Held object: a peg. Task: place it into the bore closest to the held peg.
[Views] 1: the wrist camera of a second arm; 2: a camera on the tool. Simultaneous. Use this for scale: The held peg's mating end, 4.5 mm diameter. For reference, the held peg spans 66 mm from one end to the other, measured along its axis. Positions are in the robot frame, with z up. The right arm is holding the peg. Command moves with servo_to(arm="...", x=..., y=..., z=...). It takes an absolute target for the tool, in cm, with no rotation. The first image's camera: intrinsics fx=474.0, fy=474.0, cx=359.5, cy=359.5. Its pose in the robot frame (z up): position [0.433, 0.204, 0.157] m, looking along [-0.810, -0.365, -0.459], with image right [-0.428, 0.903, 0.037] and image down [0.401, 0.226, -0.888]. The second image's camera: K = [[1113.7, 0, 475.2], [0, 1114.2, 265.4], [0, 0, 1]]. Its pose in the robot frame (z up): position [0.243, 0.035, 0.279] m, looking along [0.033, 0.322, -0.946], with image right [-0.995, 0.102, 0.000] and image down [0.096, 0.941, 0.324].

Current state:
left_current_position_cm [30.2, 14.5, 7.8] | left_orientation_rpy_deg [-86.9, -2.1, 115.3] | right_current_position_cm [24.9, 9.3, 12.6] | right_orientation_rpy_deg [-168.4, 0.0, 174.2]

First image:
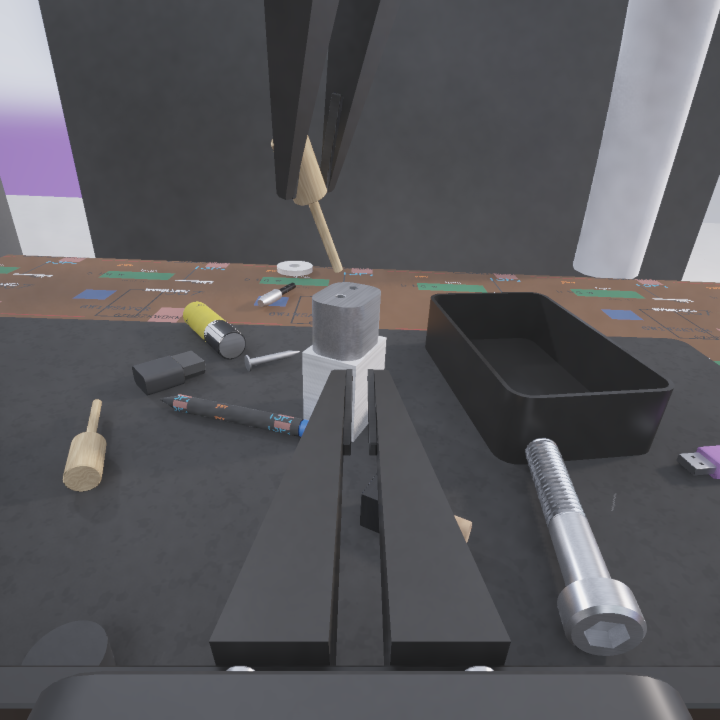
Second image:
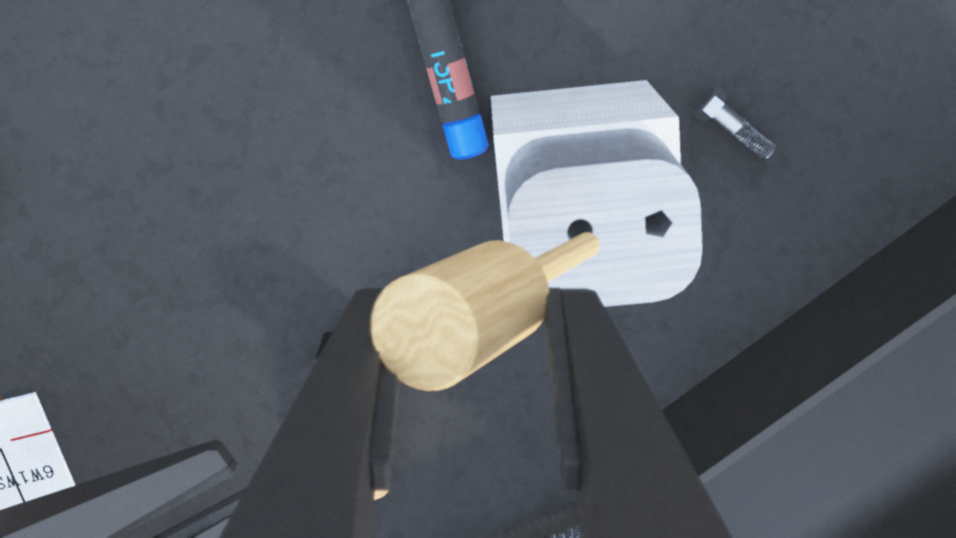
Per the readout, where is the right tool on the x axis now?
24.9 cm
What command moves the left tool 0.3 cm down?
servo_to(arm="left", x=30.2, y=14.5, z=7.5)
